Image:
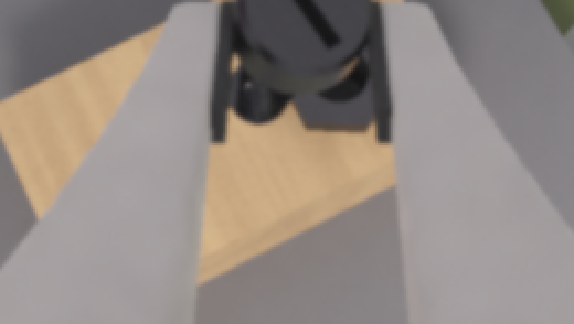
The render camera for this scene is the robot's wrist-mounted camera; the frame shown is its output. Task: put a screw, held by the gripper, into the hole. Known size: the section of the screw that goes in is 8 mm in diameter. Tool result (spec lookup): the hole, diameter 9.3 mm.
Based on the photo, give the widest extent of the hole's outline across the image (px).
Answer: 62

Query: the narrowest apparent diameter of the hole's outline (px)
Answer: 59

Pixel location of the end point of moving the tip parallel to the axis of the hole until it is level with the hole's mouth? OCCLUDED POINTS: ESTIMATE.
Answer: (262, 162)

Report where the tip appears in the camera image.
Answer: (256, 96)

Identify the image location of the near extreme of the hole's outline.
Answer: (338, 102)

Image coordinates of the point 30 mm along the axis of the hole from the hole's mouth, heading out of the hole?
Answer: (344, 7)

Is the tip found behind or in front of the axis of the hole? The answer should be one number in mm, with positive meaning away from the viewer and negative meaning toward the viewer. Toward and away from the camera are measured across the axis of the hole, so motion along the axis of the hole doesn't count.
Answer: -14

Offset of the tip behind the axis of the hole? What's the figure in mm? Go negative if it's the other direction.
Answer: -14

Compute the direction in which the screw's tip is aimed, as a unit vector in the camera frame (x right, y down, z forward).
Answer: [-0.20, 0.42, 0.88]

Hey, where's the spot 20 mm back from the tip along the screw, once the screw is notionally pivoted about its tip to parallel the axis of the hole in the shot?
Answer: (252, 48)

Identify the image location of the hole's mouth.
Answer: (338, 72)

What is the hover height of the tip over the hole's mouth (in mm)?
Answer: 35

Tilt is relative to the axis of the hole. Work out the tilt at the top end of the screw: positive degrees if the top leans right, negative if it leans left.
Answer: +12°

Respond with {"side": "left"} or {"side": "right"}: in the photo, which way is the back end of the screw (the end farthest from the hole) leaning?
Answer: {"side": "right"}
